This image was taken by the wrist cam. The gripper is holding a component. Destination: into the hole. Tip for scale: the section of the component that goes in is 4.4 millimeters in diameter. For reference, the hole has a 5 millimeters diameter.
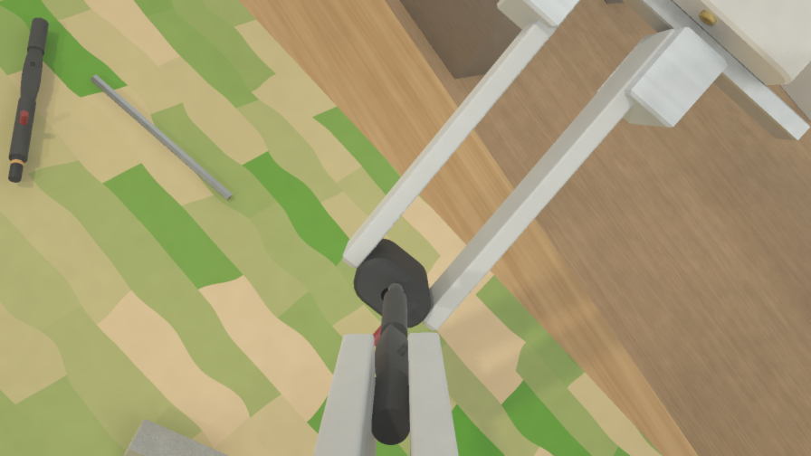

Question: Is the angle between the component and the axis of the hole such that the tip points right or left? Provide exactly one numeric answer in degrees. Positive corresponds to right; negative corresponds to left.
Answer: 0

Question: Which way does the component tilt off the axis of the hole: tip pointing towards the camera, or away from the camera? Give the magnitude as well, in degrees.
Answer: 0 deg

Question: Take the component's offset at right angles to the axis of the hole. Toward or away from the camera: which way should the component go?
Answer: Away from the camera

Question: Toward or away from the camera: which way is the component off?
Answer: Toward the camera

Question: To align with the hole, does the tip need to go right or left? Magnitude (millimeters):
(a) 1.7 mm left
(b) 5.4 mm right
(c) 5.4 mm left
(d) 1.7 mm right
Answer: a

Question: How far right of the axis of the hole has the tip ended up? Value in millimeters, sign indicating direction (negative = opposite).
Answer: 1.7

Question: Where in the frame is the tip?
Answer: [395, 290]

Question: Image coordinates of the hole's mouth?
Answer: [389, 295]

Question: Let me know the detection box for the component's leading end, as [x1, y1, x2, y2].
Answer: [388, 282, 403, 297]

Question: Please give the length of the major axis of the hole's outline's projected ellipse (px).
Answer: 17 px

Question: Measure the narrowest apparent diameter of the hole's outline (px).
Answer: 16 px

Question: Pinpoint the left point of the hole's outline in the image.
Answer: [380, 295]

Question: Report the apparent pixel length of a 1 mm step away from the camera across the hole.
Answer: 3.3

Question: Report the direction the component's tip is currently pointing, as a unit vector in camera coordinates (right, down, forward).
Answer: [0.00, -0.18, 0.98]

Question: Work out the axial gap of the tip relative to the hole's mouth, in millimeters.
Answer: 2.6 mm

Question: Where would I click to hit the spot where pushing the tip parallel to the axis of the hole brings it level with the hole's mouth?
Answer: [395, 287]
